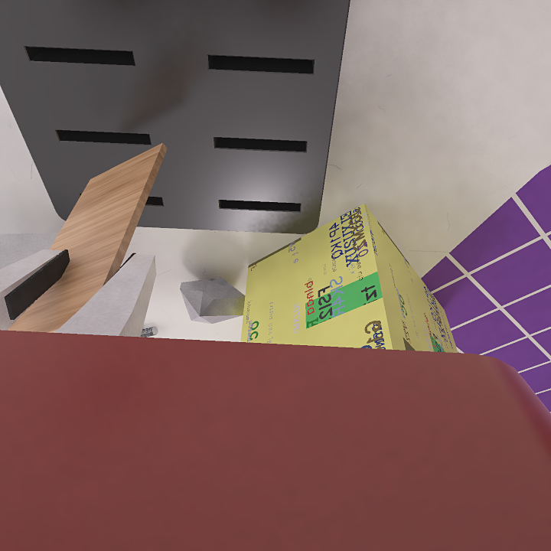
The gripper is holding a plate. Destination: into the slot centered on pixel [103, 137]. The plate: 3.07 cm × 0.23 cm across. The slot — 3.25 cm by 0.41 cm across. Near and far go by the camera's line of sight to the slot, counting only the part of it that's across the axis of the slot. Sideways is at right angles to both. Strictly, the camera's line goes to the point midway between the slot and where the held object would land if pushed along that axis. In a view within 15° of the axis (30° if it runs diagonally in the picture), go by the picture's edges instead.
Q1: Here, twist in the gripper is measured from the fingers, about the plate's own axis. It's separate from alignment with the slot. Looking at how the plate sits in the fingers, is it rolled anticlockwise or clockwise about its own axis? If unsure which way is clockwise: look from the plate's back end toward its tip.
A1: anticlockwise
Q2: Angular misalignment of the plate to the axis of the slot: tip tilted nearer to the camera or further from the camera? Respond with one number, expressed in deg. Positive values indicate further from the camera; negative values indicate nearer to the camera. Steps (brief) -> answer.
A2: If it were straight, the plate would be seen about 38° from end-on
It's seen about 38° from end-on
Its back end leans 38 - 38 = 0°
=> 0
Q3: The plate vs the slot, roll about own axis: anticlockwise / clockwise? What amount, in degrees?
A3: 29 degrees anticlockwise
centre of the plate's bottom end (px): [127, 164]
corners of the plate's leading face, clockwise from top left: [90, 178], [163, 142], [167, 148], [95, 183]
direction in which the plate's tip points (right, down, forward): [0.03, -0.73, 0.69]
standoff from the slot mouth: 16.0 mm
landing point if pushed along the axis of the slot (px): [140, 139]
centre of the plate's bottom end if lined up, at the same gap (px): [88, 162]
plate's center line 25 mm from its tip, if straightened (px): [103, 211]
